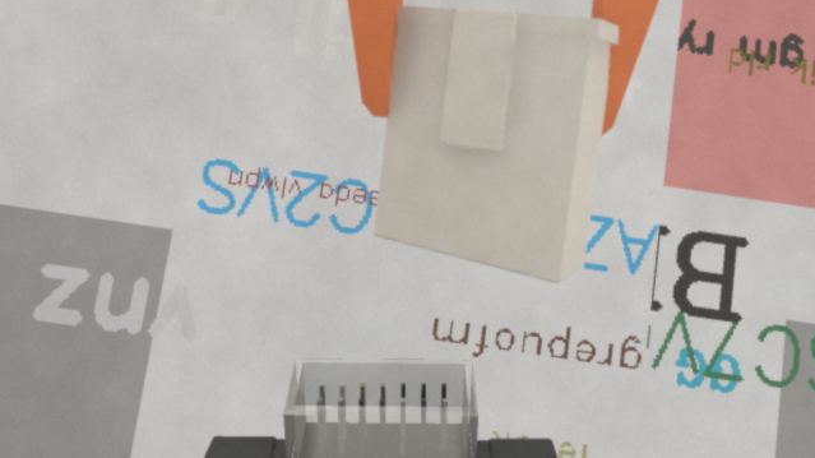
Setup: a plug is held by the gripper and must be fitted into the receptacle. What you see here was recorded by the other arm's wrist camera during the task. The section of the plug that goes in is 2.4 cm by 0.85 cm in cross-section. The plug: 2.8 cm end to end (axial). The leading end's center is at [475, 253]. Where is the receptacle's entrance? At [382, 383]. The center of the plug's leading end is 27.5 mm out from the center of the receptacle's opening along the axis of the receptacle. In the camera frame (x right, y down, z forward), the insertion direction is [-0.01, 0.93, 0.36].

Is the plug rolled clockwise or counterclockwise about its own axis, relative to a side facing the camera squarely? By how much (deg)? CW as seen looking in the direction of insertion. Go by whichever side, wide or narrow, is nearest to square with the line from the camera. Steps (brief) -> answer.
Across its leading end, its midline runs from [391, 231] to [571, 277]
Square to the camera, that would run from [377, 238] to [576, 267]
So it's rolled about 24° clockwise
Answer: Clockwise, 24°
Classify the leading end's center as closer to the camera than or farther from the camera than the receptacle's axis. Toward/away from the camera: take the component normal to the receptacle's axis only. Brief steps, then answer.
Leading end at [475, 253], receptacle at [382, 383]
Gap along the axis ≈ 27.5 mm
Pushed straight in, it lands at [467, 430]
Its miss has a component of 43.8 px closer to the camera
Scale that way ≈ 5.31 px/mm
Offset = 43.8 / 5.31 = 8.2 mm
Answer: Closer
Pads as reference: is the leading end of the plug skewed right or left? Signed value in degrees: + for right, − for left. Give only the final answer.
-1
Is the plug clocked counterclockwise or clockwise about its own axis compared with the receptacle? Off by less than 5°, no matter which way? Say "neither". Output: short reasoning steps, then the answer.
Across its leading end, its midline runs from [391, 231] to [571, 277]
Matched to the receptacle, that would run from [376, 241] to [574, 263]
So it's rolled about 32° clockwise
Answer: Clockwise
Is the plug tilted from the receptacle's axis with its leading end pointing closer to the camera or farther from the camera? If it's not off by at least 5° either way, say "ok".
Closer
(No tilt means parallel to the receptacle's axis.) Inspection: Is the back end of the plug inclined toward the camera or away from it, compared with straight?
The back end is inclined 18° away from the camera.
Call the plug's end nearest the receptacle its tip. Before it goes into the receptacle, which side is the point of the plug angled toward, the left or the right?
It's angled toward the left.
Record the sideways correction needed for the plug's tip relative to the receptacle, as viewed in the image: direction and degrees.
Right, 6°
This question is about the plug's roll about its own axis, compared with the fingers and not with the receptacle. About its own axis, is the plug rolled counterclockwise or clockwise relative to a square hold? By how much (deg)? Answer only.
Clockwise, 25°
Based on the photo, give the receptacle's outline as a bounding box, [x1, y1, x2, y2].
[293, 362, 468, 407]
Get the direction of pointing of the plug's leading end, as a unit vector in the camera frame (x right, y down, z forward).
[-0.12, 0.99, 0.06]
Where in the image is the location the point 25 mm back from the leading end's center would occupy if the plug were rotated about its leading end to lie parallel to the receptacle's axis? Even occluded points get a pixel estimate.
[485, 52]
